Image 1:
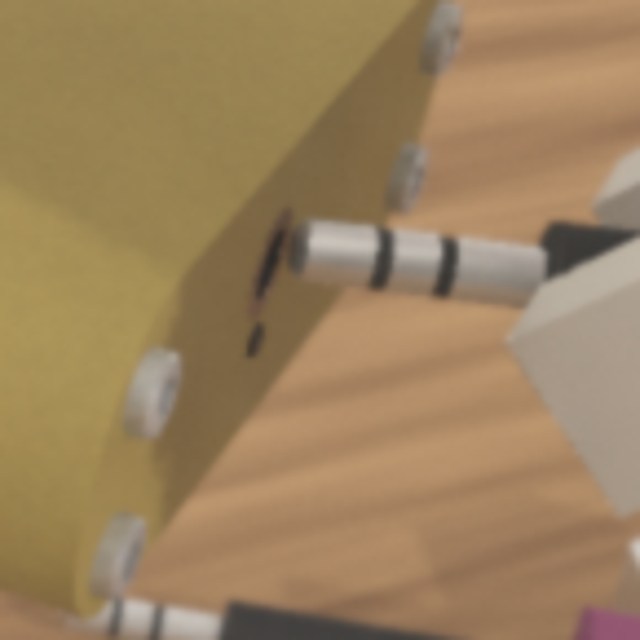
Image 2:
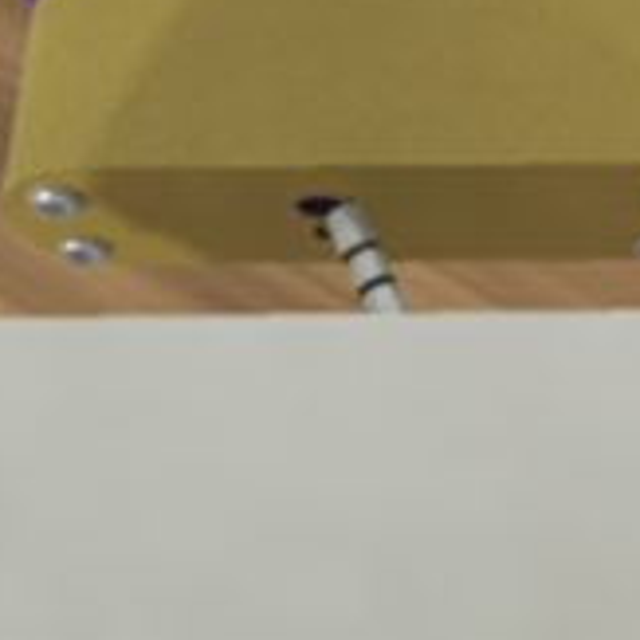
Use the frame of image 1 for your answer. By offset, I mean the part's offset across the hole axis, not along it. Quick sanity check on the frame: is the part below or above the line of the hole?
Above
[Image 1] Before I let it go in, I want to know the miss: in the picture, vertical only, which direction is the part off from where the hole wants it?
Up
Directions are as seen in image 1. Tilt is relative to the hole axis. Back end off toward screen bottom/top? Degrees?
Toward screen top, 9°
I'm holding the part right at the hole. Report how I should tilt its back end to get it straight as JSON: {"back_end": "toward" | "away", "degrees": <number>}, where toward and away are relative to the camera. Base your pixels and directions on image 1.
{"back_end": "toward", "degrees": 22}
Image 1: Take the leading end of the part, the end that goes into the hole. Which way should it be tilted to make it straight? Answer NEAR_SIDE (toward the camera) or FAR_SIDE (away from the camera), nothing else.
FAR_SIDE
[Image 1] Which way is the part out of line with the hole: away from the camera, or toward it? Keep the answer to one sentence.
It is out of line away from the camera.
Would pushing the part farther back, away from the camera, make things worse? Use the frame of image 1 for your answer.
Yes
